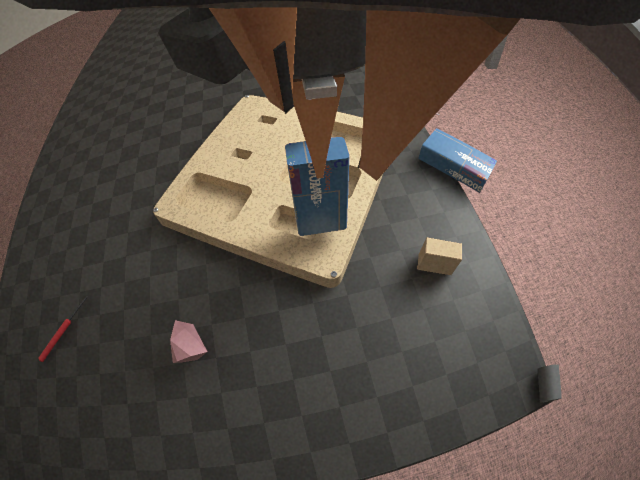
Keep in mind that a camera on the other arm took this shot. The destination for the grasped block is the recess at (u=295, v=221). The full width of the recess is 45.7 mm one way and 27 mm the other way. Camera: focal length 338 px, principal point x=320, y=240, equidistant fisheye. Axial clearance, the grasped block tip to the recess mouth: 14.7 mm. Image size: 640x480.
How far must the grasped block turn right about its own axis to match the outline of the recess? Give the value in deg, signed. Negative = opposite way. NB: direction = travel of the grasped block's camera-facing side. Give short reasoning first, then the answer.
Across its tip, its midline runs from x=297, y=225 to x=345, y=218
Matched to the recess, that would run from x=298, y=215 to x=344, y=228
So it's rolled about 30° right
Answer: -30
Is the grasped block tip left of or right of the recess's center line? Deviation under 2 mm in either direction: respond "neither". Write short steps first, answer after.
Tip at x=321, y=222, recess at x=295, y=221
Gap along the axis ≈ 14.7 mm
Pushed straight in, it lands at x=321, y=231
Its miss has a component of 25.0 px right
Scale that way ≈ 1.1 px/mm
Offset = 25.0 / 1.1 = 22.7 mm
Answer: right
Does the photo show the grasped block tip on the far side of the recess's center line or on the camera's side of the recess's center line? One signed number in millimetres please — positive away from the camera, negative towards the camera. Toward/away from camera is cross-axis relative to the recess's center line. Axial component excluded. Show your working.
Tip at x=321, y=222, recess at x=295, y=221
Gap along the axis ≈ 14.7 mm
Pushed straight in, it lands at x=321, y=231
Its miss has a component of 12.2 px towards the camera
Scale that way ≈ 0.92 px/mm
Offset = 12.2 / 0.92 = 13.3 mm
Answer: -13.3
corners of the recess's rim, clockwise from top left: x=279, y=203, x=323, y=217, x=312, y=241, x=267, y=225
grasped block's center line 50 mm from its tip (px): x=318, y=181
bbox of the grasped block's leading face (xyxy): [295, 208, 347, 236]
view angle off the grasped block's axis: 37 degrees
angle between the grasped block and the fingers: 0 degrees
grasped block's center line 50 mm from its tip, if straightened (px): x=319, y=184
